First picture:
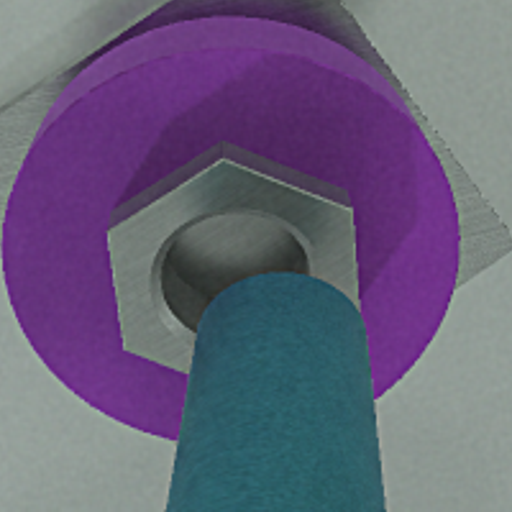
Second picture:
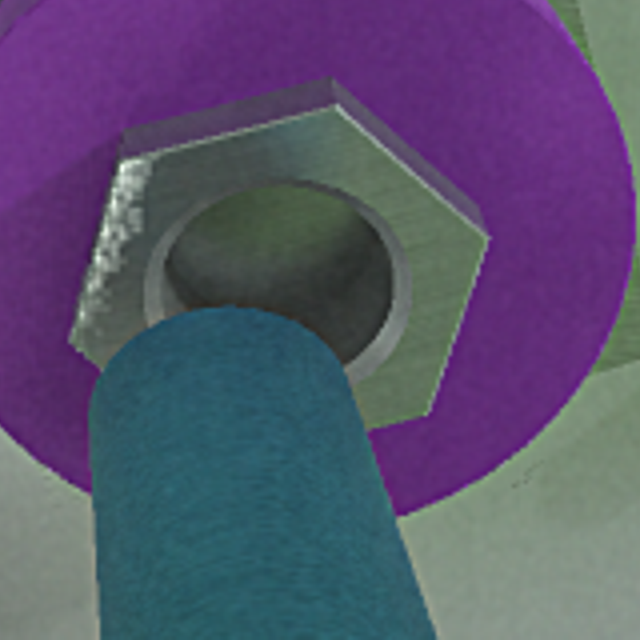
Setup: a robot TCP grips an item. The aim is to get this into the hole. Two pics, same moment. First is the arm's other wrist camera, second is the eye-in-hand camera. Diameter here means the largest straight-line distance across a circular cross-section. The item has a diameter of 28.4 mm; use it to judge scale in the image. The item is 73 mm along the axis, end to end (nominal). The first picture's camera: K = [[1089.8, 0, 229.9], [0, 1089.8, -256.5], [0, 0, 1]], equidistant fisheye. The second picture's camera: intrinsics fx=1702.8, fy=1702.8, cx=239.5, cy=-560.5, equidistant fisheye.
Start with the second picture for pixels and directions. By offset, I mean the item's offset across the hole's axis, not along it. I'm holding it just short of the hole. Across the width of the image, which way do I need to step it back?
To the right.

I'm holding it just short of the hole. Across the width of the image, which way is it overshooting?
To the left.

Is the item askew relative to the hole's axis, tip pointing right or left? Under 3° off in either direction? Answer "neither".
Left

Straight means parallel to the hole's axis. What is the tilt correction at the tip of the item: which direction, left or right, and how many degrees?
Right, 5°
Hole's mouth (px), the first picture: (236, 284)
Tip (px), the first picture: (281, 343)
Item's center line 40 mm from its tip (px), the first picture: (276, 491)
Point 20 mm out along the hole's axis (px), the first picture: (239, 335)
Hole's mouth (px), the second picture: (278, 296)
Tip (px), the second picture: (221, 417)
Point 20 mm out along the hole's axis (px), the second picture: (286, 376)
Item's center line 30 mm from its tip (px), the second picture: (252, 578)
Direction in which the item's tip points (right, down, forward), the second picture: [-0.10, 0.02, 0.99]
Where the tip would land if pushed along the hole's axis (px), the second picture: (218, 300)
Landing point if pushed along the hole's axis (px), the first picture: (271, 271)

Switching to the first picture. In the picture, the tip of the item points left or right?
right
